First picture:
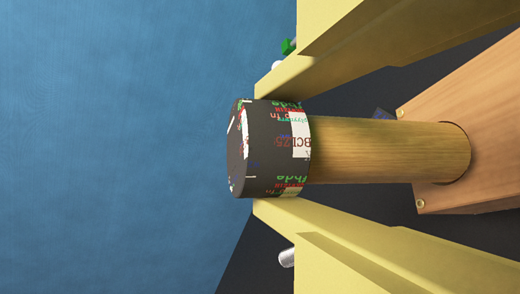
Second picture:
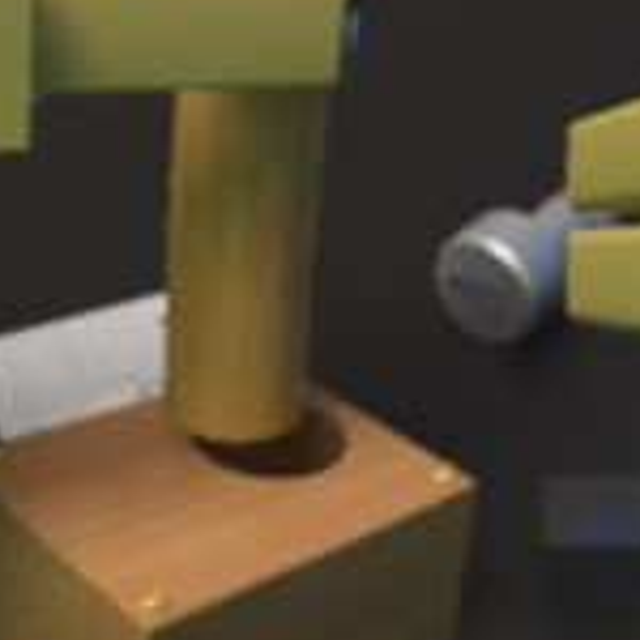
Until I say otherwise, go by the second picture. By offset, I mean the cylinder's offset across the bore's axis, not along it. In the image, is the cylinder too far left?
Yes
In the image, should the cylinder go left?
No
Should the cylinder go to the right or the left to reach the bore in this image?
The right
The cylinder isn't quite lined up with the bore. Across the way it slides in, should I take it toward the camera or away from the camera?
away
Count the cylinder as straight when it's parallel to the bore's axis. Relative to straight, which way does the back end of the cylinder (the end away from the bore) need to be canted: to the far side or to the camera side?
Camera side
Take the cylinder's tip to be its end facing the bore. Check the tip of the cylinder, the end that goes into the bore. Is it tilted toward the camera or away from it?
Toward the camera
